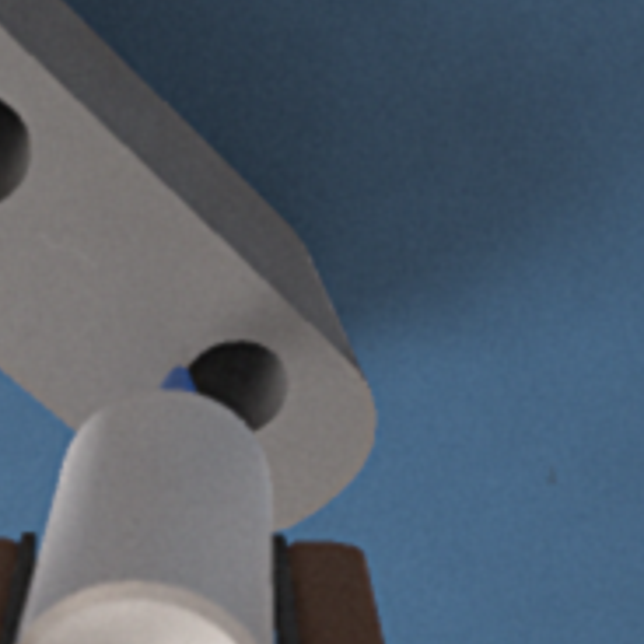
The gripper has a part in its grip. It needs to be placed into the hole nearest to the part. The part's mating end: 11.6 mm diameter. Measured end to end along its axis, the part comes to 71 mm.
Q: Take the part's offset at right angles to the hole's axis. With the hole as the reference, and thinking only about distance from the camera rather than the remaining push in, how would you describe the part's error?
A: Closer to the camera than the target
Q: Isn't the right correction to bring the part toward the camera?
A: No
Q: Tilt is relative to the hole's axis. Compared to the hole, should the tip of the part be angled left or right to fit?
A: Left.
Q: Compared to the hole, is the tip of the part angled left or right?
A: Right.
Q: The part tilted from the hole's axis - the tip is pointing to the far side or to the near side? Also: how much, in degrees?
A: 11° to the far side
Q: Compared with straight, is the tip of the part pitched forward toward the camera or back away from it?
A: The tip is pitched back away from the camera.
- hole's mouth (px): x=233, y=389
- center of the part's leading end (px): x=178, y=375
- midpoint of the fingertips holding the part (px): x=152, y=554
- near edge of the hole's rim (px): x=220, y=343
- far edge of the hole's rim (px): x=246, y=434
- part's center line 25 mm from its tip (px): x=168, y=463
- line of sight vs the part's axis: 20°
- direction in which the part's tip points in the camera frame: [0.11, -0.46, 0.88]
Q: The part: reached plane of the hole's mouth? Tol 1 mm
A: yes
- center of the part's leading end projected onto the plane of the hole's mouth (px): x=178, y=374
